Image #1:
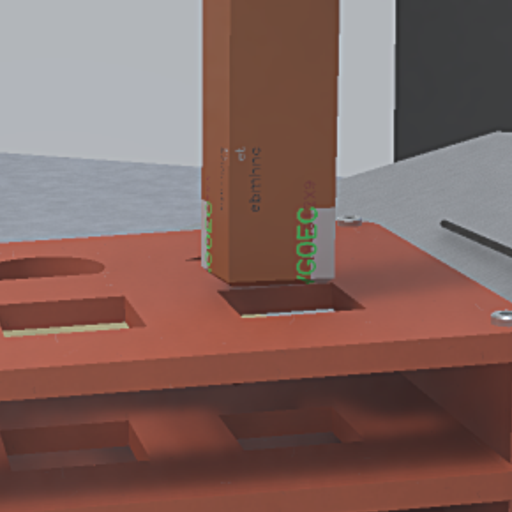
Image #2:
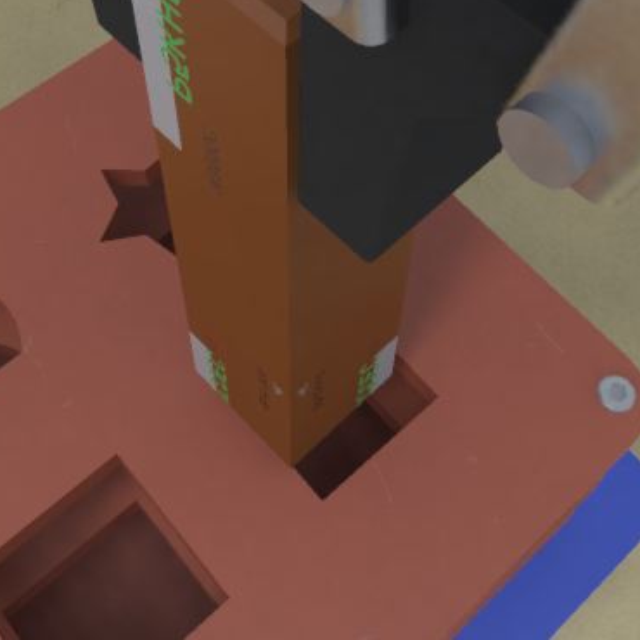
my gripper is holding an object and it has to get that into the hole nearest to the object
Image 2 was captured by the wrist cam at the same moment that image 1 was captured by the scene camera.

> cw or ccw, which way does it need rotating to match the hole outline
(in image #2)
cw

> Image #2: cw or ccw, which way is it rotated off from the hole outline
ccw

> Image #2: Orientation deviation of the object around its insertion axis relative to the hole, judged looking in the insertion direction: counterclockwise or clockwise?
counterclockwise

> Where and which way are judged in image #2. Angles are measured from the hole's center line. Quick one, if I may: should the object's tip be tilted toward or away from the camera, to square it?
Away

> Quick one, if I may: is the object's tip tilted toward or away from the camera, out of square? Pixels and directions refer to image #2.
Toward

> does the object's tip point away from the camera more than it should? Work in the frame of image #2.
no

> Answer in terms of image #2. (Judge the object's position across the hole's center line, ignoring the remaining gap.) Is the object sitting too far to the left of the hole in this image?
Yes

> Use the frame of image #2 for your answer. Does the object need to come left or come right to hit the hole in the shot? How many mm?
Right, 4.6 mm
